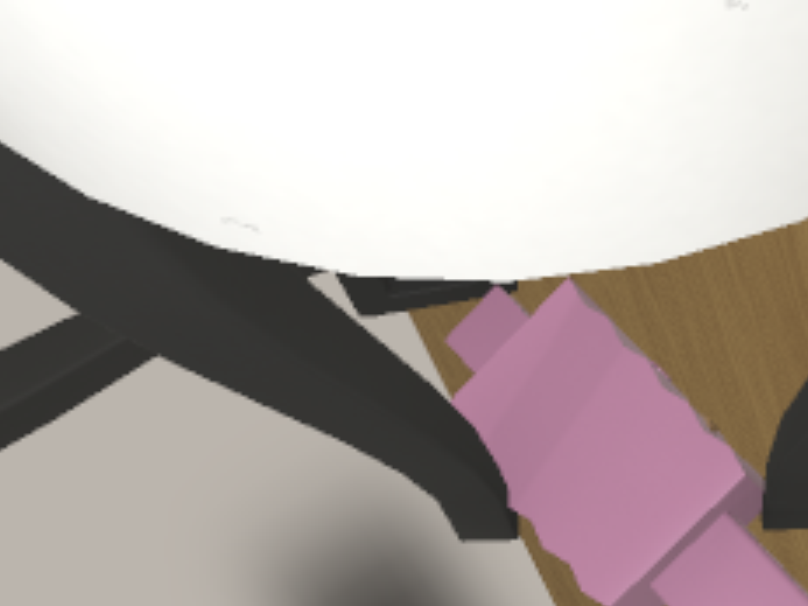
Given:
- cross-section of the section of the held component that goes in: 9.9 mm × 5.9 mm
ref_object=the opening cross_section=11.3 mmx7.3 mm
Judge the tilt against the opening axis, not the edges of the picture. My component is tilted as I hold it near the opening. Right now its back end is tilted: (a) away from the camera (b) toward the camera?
b
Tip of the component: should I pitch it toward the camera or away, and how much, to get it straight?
Toward, 11°
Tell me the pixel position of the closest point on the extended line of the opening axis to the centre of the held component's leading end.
(434,314)
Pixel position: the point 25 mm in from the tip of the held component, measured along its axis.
(600,449)
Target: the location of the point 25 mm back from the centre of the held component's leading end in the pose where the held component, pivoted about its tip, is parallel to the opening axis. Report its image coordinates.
(509,501)
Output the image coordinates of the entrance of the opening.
(429,278)
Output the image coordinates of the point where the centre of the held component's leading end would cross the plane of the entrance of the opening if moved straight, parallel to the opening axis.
(473,283)
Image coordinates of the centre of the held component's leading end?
(479,318)
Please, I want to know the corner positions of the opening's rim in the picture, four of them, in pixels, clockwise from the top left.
(380,274), (468,259), (475,282), (391,297)
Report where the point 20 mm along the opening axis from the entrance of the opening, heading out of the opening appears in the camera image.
(453,426)
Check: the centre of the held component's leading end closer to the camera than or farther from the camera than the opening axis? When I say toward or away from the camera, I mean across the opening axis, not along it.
Farther
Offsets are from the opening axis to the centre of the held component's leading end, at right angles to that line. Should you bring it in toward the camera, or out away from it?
In toward the camera
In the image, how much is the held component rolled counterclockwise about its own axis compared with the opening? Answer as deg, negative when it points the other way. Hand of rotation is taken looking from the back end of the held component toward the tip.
+17
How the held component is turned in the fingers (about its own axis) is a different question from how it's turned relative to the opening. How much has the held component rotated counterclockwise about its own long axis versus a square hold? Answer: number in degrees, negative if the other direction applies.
+18
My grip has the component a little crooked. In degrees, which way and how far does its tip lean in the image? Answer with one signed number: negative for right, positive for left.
30°
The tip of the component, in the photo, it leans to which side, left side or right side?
left
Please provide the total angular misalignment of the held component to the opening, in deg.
32
